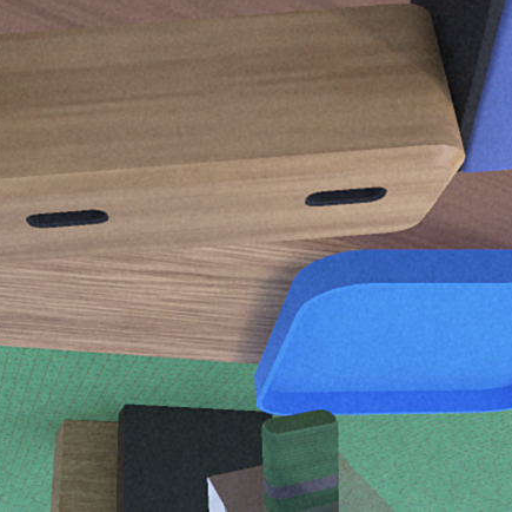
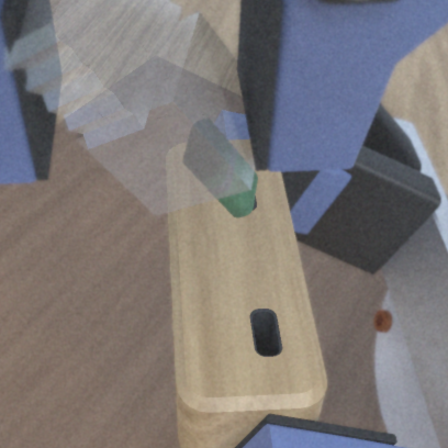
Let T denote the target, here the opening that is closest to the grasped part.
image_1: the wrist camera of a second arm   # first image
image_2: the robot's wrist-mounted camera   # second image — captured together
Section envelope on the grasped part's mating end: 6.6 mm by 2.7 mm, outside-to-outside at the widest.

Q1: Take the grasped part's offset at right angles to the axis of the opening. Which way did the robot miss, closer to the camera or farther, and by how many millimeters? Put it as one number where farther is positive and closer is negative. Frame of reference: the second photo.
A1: +5.7 mm

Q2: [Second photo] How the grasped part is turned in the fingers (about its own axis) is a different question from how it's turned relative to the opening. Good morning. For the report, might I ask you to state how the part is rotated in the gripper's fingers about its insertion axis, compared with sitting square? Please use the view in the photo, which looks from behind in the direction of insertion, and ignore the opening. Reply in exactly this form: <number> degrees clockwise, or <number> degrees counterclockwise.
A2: 17 degrees clockwise

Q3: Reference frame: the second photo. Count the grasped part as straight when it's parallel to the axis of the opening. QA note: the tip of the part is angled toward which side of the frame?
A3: Right

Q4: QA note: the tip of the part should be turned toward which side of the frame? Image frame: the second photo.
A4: Left

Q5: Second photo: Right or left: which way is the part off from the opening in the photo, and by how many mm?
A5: Left, 4.1 mm

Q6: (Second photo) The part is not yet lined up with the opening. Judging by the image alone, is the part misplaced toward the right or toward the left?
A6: Toward the left

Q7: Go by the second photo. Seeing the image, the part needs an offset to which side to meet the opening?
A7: The right

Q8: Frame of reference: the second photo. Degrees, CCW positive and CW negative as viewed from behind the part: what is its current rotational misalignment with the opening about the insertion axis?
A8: -17°
